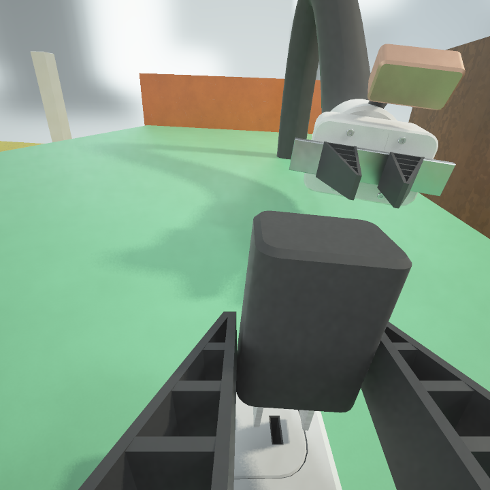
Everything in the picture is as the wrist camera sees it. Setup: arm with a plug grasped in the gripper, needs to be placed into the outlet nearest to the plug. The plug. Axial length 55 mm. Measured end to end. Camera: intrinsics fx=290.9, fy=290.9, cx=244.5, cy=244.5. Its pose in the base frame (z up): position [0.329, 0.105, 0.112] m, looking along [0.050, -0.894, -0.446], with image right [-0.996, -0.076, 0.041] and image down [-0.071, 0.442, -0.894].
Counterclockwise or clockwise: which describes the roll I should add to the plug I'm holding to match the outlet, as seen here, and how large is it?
Counterclockwise, 2°.
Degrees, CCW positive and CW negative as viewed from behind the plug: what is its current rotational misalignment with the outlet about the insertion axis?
-2°
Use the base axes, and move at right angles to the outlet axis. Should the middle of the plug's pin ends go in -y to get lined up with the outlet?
no
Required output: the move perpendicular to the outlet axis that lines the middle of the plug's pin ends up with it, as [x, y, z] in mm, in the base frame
[7.0, 1.5, 0.0]
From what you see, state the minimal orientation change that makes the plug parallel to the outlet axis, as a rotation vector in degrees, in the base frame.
[0, 4, 0]
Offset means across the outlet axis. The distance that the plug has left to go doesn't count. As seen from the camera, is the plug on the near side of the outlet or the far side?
far
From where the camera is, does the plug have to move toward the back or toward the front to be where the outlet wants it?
front
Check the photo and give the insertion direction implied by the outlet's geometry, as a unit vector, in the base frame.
[0.00, 0.00, -1.00]
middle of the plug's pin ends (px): [279, 417]
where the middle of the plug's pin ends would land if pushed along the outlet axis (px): [278, 426]
